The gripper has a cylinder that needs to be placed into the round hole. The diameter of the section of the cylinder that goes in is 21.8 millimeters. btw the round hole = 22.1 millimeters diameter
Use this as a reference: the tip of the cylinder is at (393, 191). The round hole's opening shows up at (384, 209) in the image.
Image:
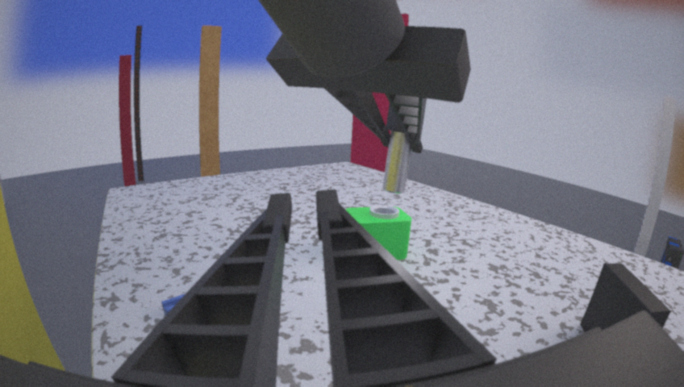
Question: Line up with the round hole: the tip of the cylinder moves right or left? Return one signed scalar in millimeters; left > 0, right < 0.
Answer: 6.8

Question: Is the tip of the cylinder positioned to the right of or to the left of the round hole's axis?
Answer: right

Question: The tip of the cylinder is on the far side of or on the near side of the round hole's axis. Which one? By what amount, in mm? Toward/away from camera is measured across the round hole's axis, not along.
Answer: Hard to tell from this view: somewhere between 10.0 mm to the near side and 3.0 mm to the far side. A closer look or another angle would help.

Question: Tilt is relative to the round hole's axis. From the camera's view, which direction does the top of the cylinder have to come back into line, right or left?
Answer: Left

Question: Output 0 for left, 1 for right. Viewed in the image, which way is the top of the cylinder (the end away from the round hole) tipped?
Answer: 1
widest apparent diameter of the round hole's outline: 22 px
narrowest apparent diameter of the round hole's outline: 7 px
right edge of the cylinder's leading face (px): (402, 192)
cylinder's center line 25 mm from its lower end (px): (397, 166)
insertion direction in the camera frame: [-0.04, 0.96, 0.27]
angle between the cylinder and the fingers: 58°
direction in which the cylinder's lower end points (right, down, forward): [-0.13, 0.96, 0.23]
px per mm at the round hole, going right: 1.0
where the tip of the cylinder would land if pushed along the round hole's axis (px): (391, 211)
